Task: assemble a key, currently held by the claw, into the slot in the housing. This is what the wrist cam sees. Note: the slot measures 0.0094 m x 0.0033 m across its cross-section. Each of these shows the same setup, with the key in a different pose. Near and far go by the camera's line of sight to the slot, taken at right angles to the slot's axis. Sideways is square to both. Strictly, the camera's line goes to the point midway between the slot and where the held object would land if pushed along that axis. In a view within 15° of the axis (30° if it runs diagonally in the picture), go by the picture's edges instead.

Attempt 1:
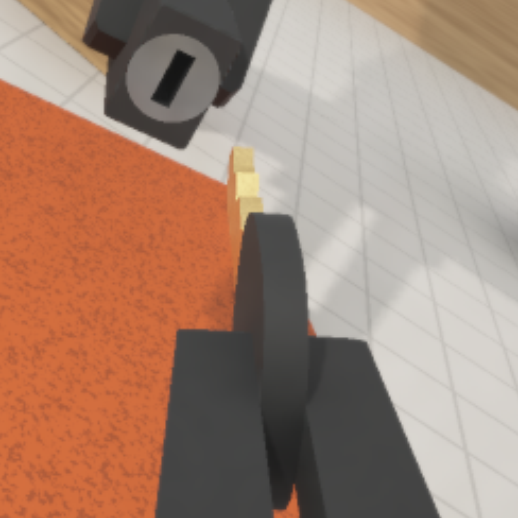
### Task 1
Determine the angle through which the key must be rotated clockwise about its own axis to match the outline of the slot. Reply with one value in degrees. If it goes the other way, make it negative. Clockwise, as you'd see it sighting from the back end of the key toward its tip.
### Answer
+23
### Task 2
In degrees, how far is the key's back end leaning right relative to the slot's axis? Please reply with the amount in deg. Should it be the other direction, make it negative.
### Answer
-3
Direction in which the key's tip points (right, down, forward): [-0.01, -0.35, 0.94]
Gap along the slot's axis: 28 mm

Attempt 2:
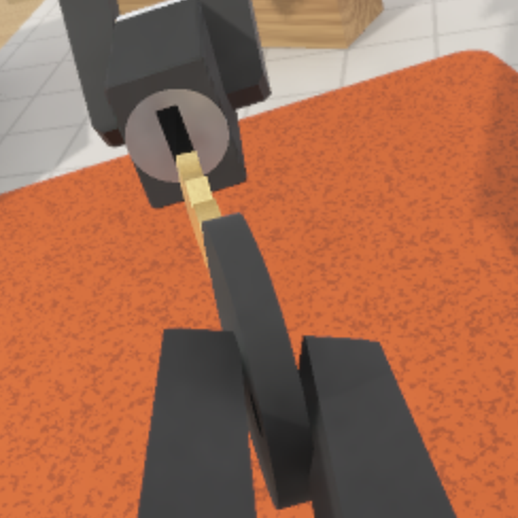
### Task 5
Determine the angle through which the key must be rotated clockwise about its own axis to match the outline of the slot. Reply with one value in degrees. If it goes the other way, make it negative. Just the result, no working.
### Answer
-8
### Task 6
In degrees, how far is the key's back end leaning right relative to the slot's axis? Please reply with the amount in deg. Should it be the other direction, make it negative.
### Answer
+9
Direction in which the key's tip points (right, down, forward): [-0.16, -0.33, 0.93]
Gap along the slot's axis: 12 mm

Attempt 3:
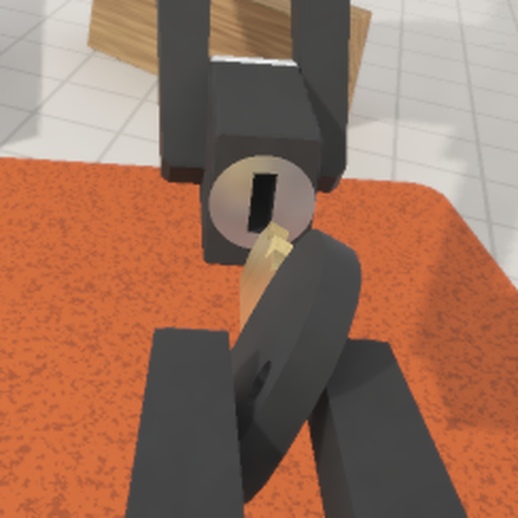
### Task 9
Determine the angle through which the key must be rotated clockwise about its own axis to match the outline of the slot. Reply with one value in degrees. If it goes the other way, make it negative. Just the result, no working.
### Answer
-24
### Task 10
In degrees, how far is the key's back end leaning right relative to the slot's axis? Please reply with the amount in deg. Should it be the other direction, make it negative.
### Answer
-1
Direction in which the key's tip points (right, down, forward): [0.06, -0.07, 1.00]
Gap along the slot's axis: 7 mm

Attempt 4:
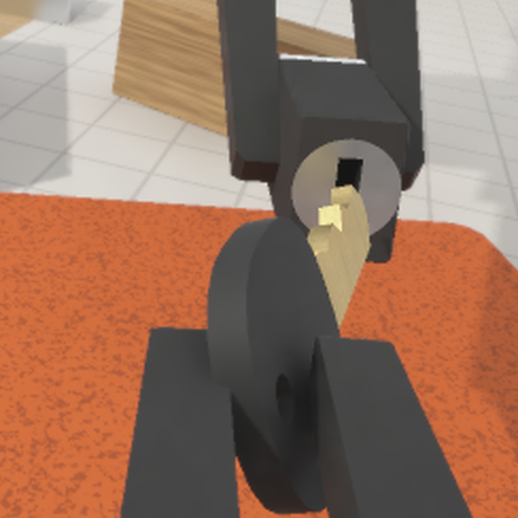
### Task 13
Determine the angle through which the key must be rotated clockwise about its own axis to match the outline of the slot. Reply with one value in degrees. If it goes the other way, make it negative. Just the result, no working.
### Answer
+24
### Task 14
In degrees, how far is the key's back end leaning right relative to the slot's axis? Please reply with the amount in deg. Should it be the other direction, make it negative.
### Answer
-17
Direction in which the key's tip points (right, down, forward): [0.33, -0.21, 0.92]
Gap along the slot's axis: 5 mm

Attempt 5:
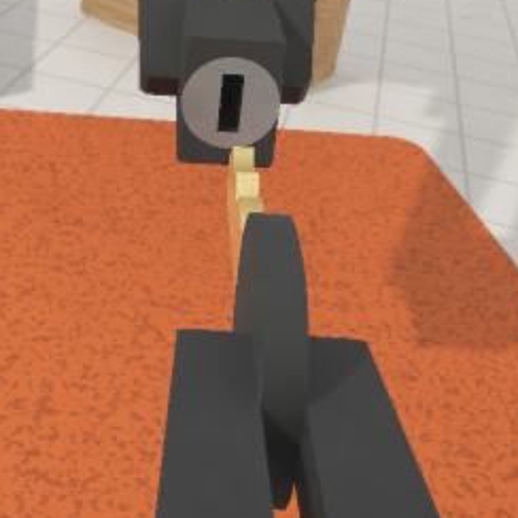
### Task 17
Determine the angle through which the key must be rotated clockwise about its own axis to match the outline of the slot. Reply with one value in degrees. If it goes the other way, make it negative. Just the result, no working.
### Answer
0
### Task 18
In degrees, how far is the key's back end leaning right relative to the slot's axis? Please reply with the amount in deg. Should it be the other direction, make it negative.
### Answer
0
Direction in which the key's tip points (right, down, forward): [-0.01, -0.35, 0.94]
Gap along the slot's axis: 20 mm

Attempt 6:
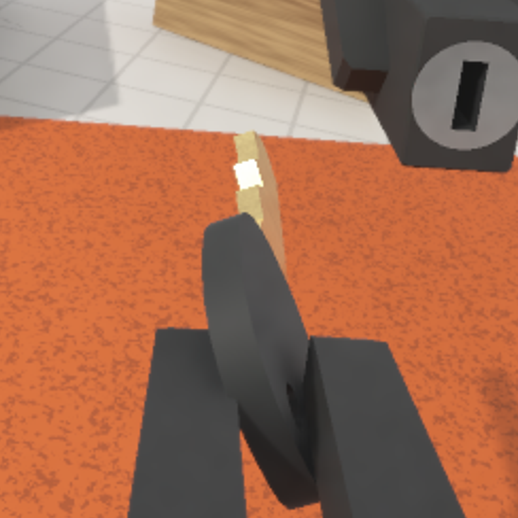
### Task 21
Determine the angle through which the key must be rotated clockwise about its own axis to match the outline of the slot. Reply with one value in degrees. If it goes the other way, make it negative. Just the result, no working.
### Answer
+27
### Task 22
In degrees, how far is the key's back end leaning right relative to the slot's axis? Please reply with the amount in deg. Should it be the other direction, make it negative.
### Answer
-4
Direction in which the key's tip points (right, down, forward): [0.03, -0.41, 0.91]
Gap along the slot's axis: 1 mm

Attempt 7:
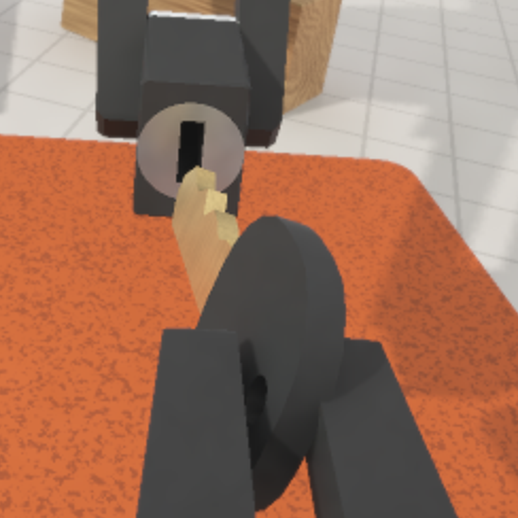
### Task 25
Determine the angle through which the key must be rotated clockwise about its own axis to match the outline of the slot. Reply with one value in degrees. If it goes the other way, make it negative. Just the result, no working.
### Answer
-19
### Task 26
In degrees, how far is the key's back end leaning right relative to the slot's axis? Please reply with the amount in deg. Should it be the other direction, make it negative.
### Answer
+8
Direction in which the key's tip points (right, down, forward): [-0.15, -0.27, 0.95]
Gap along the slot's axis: 7 mm

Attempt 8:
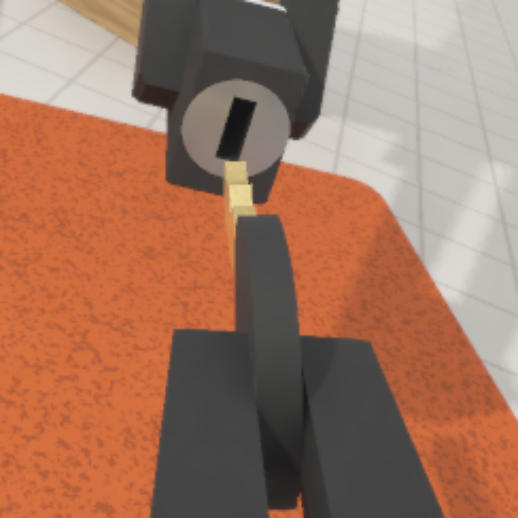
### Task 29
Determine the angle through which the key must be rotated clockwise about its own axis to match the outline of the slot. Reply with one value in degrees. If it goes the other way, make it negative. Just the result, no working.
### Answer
+16
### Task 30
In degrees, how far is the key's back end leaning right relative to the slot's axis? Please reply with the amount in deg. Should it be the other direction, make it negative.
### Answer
+1
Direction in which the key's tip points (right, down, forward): [-0.02, -0.30, 0.95]
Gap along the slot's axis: 7 mm
